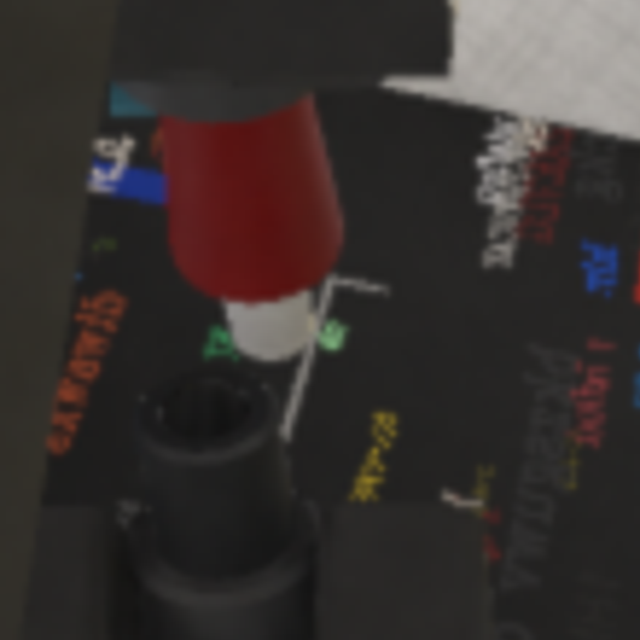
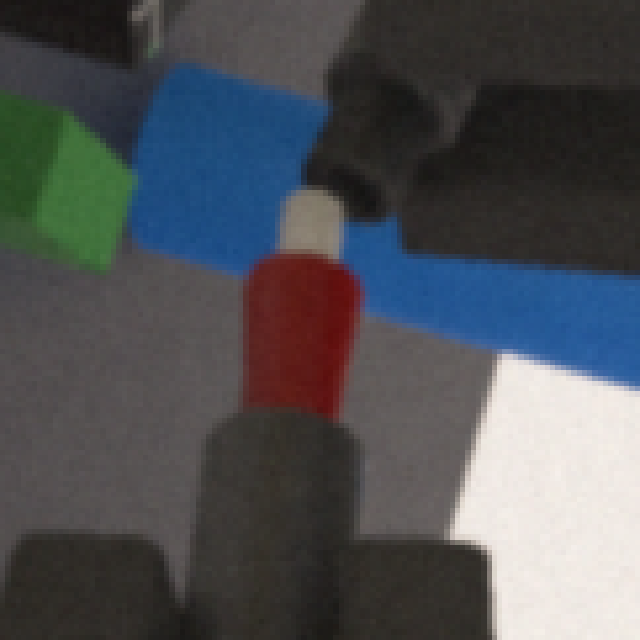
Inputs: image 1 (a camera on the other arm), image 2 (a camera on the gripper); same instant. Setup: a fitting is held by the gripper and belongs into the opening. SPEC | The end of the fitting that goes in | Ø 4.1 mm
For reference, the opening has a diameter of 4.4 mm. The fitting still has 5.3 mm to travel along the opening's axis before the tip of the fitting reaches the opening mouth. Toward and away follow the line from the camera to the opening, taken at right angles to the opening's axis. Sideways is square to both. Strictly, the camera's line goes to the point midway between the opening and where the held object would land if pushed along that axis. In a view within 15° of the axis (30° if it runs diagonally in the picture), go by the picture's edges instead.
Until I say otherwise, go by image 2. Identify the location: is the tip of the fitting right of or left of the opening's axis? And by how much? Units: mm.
left, 1.6 mm

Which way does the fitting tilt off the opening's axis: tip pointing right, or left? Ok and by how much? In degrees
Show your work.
Tip at (313, 209)
30 mm back along its center line: (273, 567)
If it were straight, that would be at (138, 557)
The difference has a component of 124.3 px right
At about 16.36 px/mm, that's 124.3 / 16.36 = 7.6 mm
Its rear end leans asin(7.6 / 30) = 15° that way, so its tip points left
Answer: left, 15°

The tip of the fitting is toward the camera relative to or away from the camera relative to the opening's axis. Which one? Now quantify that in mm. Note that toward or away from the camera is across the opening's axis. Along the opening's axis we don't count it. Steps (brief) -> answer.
Image 2: tip at (313, 209), opening at (346, 193)
Image 1: tip at (272, 327), opening at (205, 409)
Let g be the gap along the axis, d the offset away from image 2's camera, and s the offset to the right in image 2
s ≈ -1.6 mm
In image 2 it looks 2.0 mm out along the axis: 0.8 g + 0.6 d = 2.0
In image 1 it looks 3.8 mm across the axis (right is positive): -0.81 d - 0.59 s = 3.8
Solving: g = 5.1 mm, d = -3.5 mm
Answer: toward, 3.5 mm

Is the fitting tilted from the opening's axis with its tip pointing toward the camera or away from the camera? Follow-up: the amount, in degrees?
away, 8°
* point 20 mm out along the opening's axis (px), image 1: (151, 67)
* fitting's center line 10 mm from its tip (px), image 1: (251, 199)
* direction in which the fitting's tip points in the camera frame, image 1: [-0.04, 0.49, 0.87]
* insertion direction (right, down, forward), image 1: [-0.01, 0.72, 0.70]
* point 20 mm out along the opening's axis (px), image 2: (241, 406)
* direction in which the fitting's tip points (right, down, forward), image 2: [0.00, -0.85, 0.53]
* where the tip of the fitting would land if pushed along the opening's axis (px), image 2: (340, 155)
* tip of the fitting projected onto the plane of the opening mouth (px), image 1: (282, 409)
